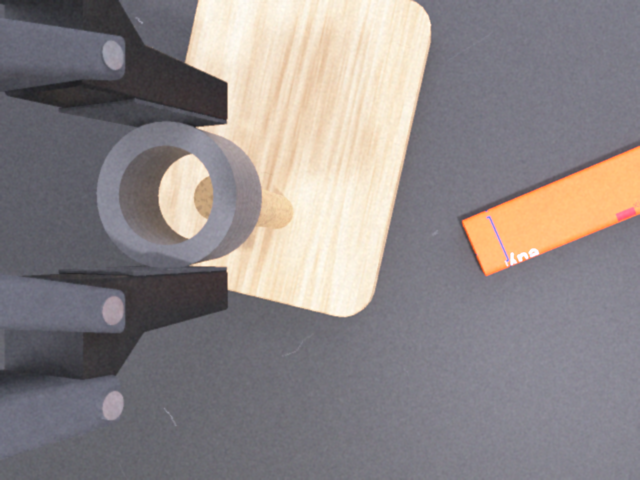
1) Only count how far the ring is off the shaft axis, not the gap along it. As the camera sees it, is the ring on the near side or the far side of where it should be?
the far side
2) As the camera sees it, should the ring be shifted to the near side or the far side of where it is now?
the near side
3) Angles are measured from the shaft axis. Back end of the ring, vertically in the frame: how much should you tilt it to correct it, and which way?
3°, up
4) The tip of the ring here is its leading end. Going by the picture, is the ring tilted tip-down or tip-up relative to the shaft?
tip-up
